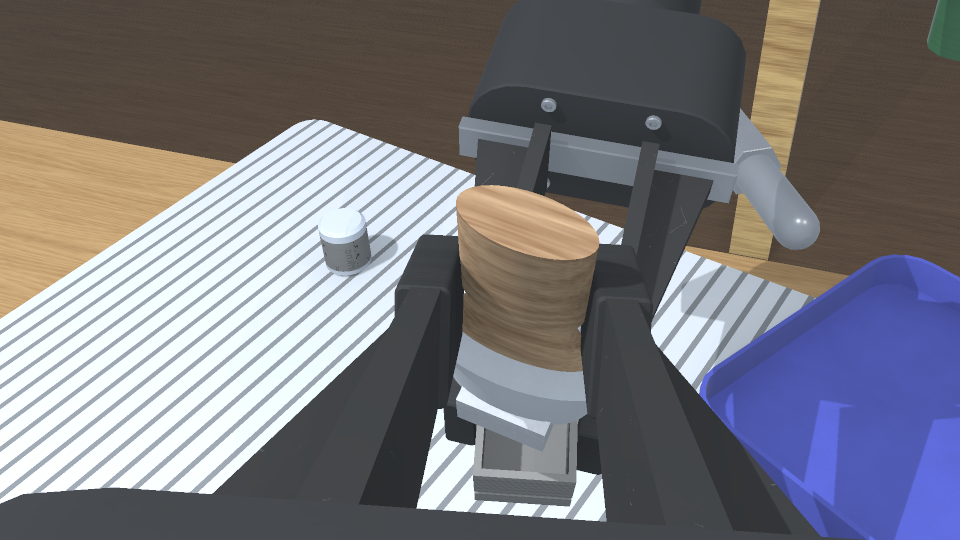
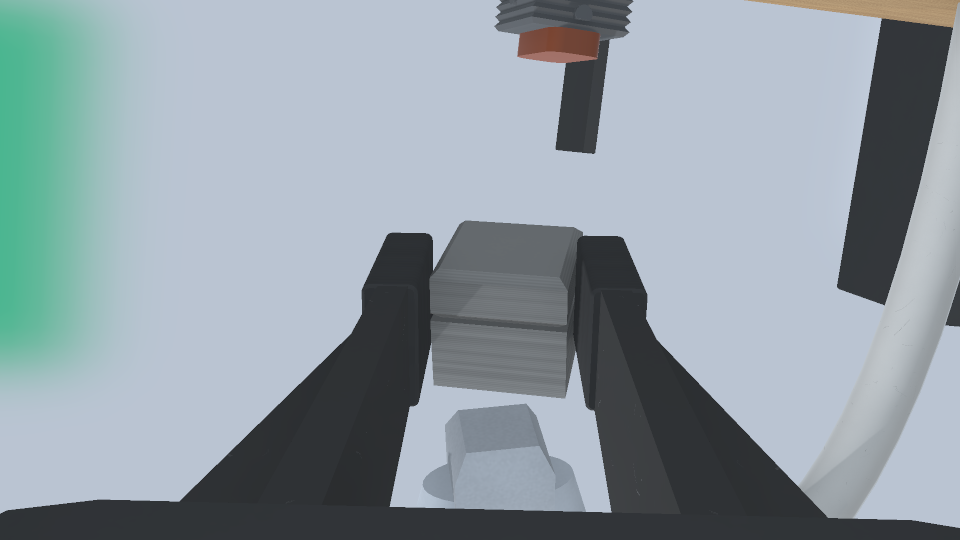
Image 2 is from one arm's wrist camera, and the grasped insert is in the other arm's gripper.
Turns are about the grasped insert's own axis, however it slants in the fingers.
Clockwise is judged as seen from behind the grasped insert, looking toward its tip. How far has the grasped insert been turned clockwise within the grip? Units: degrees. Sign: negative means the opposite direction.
19.5

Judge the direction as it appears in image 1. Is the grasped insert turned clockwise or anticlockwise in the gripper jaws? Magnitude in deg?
Clockwise, 19.5 degrees

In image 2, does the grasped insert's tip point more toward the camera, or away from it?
Toward

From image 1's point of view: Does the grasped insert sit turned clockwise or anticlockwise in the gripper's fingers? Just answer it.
Clockwise

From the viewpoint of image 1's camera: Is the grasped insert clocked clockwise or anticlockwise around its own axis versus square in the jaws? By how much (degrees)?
Clockwise, 19.5 degrees

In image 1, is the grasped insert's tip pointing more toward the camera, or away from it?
Away
